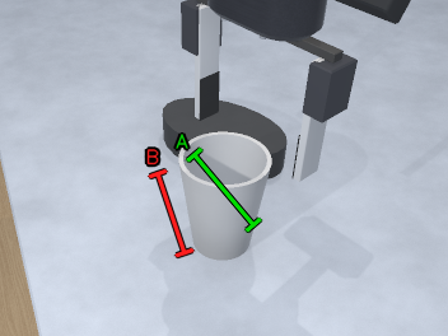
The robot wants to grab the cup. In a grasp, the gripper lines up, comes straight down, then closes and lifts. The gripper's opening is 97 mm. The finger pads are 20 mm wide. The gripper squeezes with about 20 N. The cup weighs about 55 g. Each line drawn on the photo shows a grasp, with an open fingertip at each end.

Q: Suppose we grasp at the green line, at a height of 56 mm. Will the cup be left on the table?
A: No
